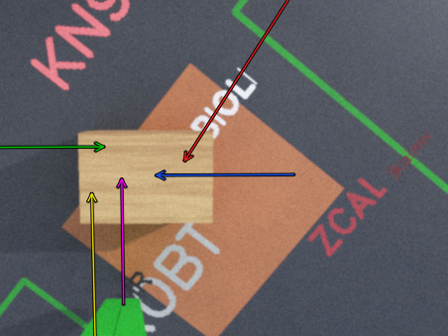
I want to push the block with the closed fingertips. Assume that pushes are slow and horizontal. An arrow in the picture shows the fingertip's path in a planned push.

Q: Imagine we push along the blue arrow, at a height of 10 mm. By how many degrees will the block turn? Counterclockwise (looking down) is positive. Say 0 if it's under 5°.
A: 0
